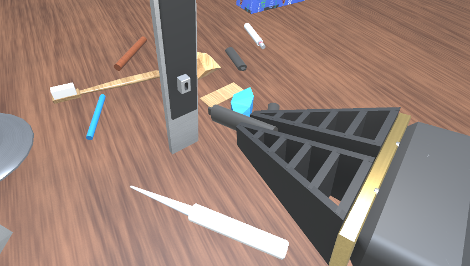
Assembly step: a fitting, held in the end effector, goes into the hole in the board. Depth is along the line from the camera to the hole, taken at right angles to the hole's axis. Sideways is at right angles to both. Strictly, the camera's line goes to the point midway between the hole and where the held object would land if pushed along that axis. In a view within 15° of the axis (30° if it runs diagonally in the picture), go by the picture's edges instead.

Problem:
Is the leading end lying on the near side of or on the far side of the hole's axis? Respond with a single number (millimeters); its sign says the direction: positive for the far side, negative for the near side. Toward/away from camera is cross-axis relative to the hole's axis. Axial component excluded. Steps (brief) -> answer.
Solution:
Leading end at [209, 110], hole at [186, 86]
Gap along the axis ≈ 27.5 mm
Pushed straight in, it lands at [186, 88]
Its miss has a component of 1.4 px to the far side
Scale that way ≈ 1.0 px/mm
Offset = 1.4 / 1.0 = 1.4 mm
So: 1.4
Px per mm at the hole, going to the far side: 1.0
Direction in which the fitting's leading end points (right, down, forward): [-0.79, -0.33, 0.51]
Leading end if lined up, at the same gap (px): [209, 108]
